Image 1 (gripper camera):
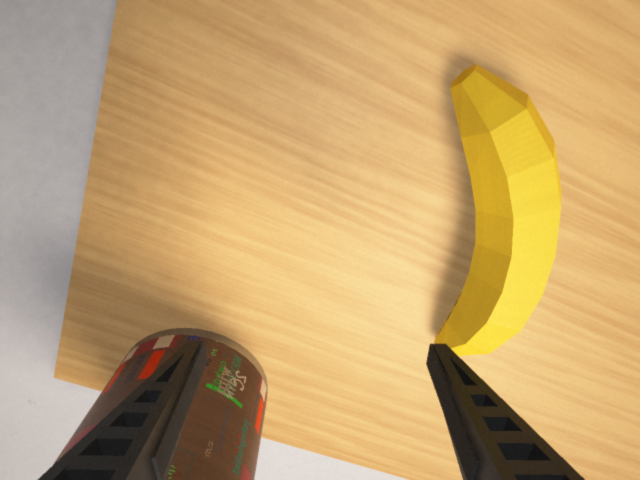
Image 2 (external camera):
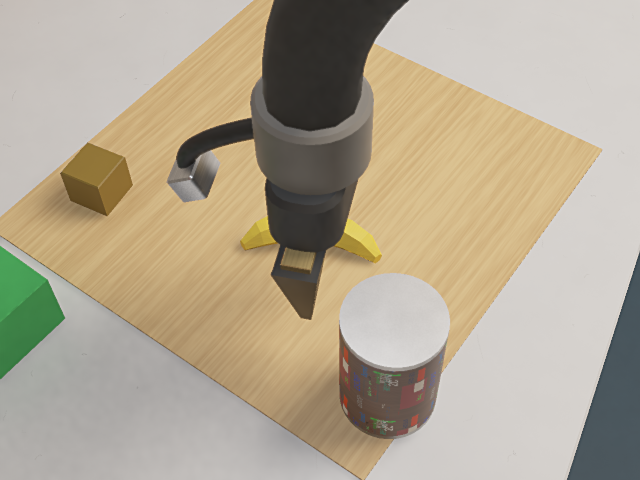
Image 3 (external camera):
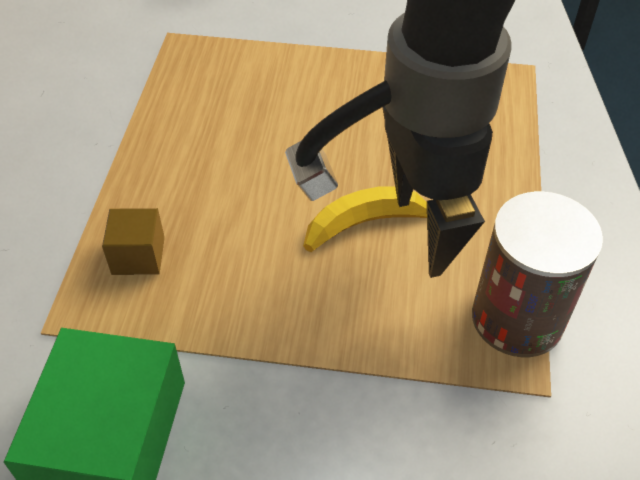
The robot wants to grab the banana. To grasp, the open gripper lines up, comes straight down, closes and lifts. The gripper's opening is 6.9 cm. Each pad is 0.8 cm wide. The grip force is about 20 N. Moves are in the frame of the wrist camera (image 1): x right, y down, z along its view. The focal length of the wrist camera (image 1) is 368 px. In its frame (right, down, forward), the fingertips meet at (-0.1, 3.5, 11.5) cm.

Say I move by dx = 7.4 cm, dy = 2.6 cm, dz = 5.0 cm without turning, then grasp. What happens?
The fingers miss it, and close on air.

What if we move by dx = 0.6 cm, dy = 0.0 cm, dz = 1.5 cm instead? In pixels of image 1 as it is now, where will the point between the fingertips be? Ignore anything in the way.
(333, 339)

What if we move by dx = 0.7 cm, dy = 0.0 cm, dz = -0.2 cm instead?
(340, 354)

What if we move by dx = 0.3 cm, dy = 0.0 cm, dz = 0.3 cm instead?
(327, 349)

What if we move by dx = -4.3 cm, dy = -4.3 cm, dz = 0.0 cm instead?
(178, 213)

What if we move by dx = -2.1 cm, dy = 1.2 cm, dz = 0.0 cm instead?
(249, 389)

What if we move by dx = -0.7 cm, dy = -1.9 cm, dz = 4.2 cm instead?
(300, 277)

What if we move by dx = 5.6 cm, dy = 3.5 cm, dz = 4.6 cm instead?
(446, 401)

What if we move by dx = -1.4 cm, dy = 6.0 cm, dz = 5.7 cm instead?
(288, 443)
